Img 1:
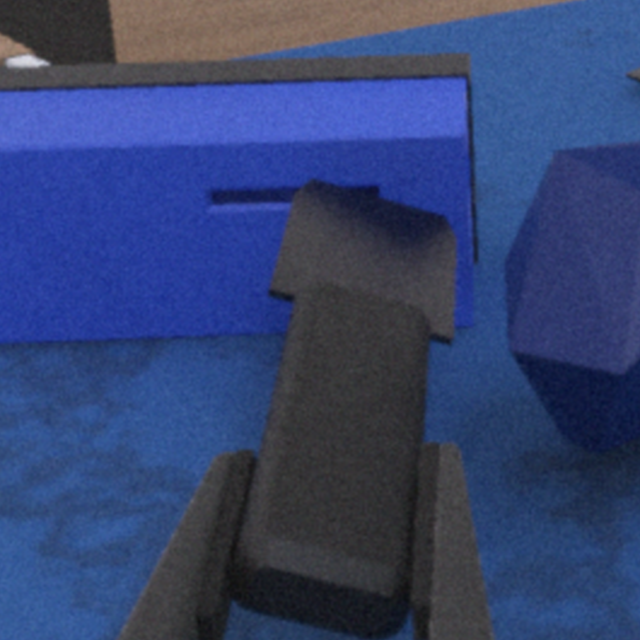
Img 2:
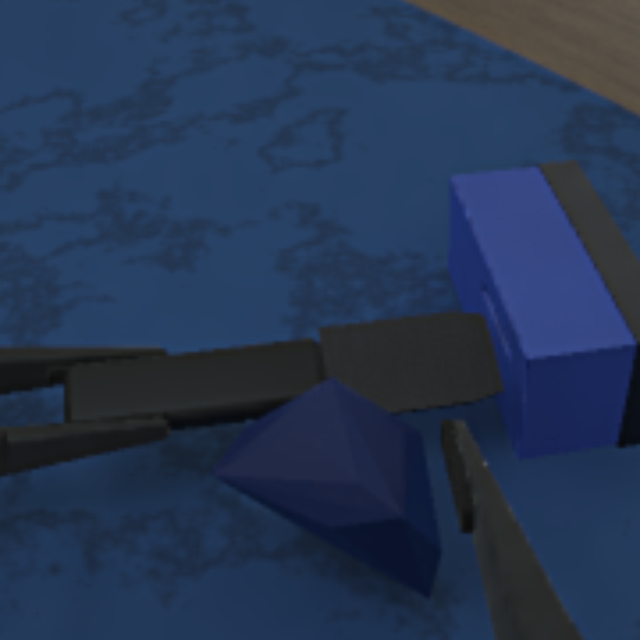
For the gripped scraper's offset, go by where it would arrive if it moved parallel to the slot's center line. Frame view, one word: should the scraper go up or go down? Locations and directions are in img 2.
up

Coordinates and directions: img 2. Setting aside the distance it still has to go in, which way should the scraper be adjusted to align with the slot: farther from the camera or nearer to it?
Farther

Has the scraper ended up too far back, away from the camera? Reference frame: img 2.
No
